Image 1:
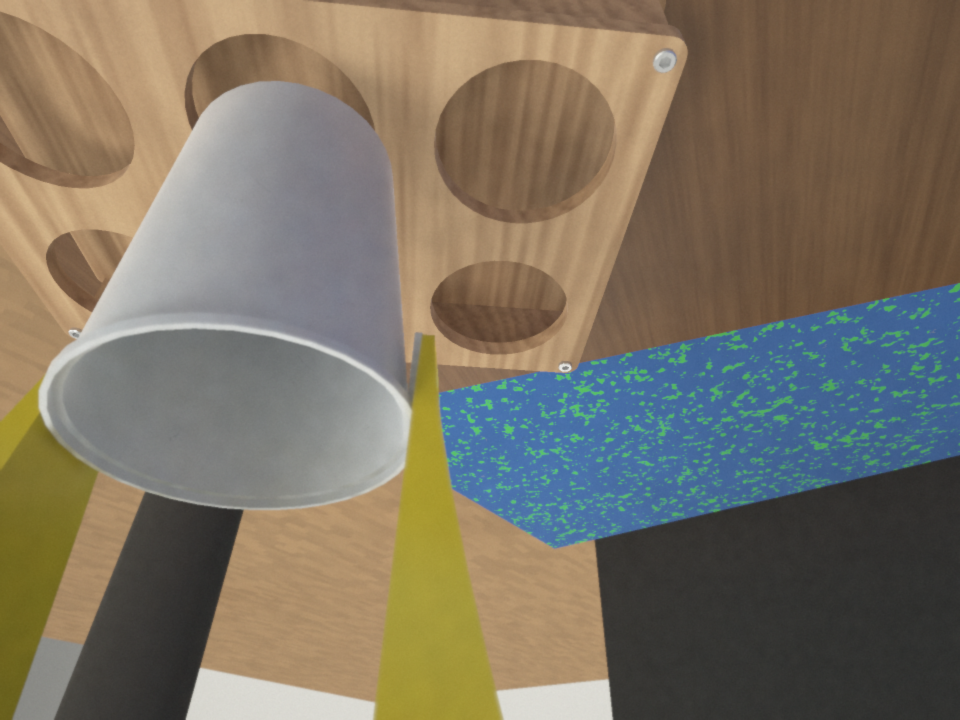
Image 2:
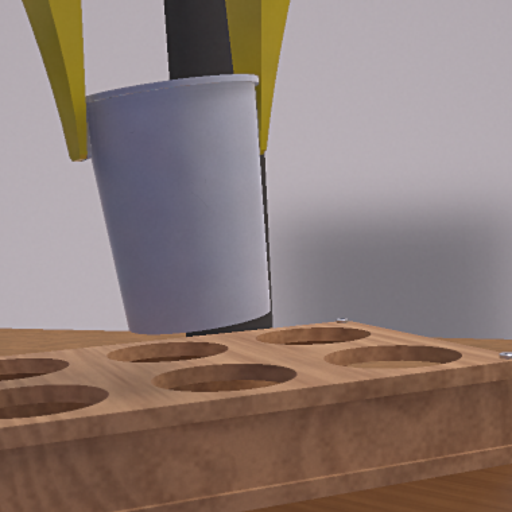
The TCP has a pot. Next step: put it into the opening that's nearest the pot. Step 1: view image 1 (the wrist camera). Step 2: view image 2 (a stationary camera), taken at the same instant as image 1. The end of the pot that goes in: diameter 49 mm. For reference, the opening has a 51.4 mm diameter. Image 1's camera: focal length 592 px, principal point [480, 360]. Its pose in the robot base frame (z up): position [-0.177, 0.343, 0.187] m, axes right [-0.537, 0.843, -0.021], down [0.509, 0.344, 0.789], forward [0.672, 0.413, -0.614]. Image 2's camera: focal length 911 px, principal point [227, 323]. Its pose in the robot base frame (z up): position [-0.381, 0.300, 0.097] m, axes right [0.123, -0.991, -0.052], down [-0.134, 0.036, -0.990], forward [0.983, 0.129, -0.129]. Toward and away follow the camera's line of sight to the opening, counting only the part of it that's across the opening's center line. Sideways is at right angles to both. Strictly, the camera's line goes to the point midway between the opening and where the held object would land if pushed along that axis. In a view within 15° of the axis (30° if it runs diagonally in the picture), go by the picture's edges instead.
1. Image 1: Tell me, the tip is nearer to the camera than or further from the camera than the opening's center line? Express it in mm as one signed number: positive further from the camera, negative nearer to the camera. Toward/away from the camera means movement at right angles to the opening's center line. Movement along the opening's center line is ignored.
-5
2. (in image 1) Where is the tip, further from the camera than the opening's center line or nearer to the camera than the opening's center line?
nearer
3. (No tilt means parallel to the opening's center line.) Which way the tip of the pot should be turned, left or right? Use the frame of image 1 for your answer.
It should be turned to the right.
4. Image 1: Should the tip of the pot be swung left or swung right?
It should be swung right.
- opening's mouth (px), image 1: [283, 130]
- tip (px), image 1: [295, 175]
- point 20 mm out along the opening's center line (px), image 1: [265, 173]
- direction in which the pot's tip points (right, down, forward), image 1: [-0.07, -0.79, 0.61]
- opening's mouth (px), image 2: [224, 376]
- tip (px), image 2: [199, 318]
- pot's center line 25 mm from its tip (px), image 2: [189, 246]
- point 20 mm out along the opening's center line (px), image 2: [220, 320]
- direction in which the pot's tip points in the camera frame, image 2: [0.14, 0.98, 0.16]
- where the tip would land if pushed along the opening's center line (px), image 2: [203, 379]
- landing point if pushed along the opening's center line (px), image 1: [312, 129]
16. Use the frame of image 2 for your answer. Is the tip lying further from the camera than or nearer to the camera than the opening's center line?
nearer
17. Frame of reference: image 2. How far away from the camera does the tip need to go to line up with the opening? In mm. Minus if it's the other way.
4
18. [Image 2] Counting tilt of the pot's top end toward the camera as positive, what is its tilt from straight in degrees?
2°
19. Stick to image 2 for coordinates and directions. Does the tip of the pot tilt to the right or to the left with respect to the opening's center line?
right
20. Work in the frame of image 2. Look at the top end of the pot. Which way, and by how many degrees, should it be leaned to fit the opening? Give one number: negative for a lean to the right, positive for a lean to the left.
-5°
